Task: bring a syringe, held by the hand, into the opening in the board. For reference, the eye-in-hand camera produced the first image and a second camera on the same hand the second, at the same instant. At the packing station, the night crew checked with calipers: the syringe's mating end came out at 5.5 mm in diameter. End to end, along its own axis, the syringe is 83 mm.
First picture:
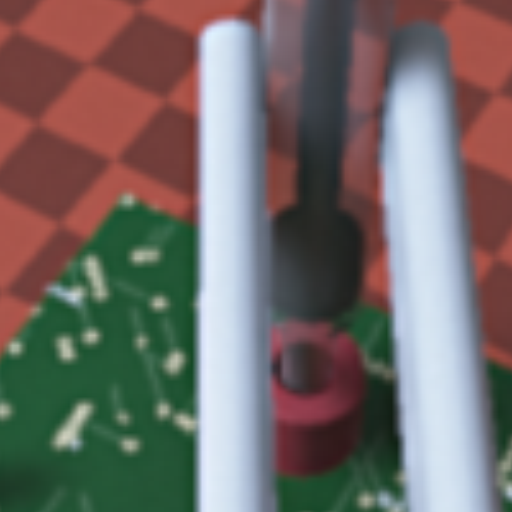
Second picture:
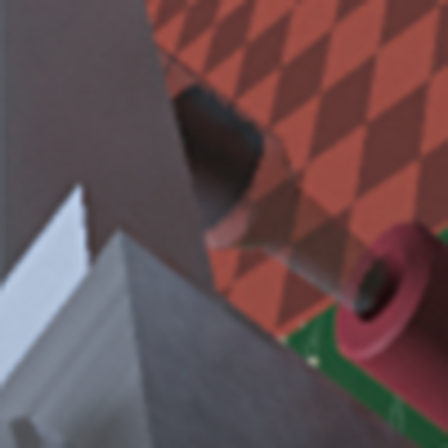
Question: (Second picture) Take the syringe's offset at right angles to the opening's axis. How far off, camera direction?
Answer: 2 mm too close to the camera.
